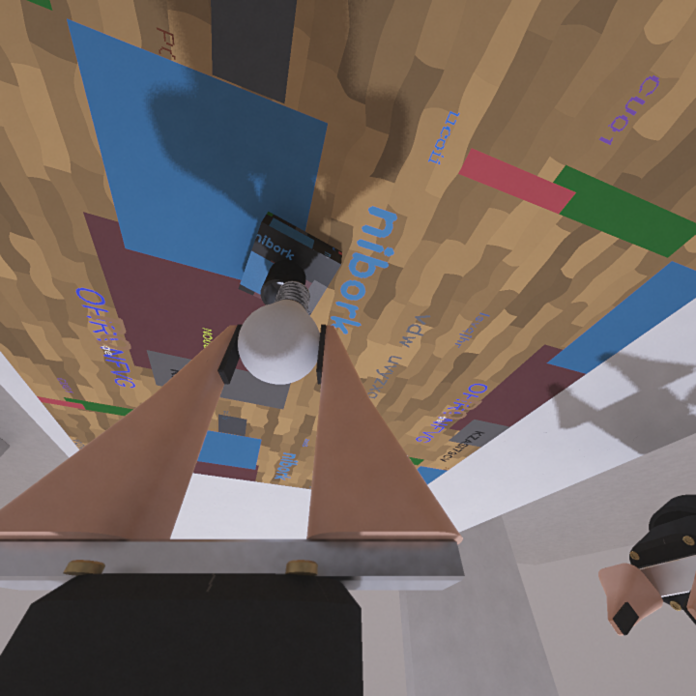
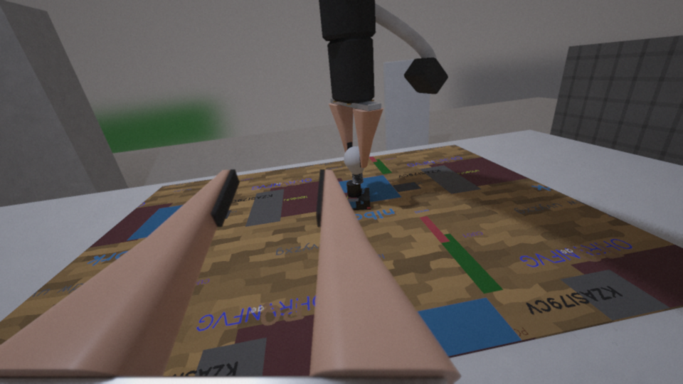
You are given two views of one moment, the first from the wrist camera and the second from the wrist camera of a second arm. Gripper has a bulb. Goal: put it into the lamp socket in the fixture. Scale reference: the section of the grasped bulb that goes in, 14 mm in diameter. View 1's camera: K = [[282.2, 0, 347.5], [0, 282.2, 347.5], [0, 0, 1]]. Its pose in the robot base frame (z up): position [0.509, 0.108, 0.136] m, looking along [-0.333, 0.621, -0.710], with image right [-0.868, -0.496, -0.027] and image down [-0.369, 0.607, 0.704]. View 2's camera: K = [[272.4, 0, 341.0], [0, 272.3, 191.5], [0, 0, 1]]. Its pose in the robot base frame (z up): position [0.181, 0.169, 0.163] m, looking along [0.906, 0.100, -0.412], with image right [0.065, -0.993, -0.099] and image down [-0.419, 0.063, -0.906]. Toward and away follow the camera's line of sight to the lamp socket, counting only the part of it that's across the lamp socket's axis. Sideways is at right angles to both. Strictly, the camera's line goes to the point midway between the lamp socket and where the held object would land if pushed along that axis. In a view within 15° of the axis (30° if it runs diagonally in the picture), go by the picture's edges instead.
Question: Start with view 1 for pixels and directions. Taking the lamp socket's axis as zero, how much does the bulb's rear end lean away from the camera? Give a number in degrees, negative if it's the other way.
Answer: 1

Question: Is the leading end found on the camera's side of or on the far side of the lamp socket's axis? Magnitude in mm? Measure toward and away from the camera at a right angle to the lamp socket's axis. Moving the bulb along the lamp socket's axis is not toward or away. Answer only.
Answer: Camera's side, 5.4 mm

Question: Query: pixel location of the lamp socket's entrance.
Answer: (280, 297)

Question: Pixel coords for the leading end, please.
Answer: (294, 293)

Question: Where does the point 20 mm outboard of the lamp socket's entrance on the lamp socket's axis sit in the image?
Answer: (271, 325)

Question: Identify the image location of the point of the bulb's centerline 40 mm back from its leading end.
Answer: (276, 361)

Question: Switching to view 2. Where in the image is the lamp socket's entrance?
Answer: (353, 182)

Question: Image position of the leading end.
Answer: (358, 182)

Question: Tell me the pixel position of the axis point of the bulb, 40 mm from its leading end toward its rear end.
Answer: (355, 151)

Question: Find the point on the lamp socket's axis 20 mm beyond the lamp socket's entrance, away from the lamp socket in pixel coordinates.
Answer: (352, 167)

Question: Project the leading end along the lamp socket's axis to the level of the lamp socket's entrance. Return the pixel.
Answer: (358, 183)

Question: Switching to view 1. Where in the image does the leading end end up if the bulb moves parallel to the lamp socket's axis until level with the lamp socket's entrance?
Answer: (295, 291)
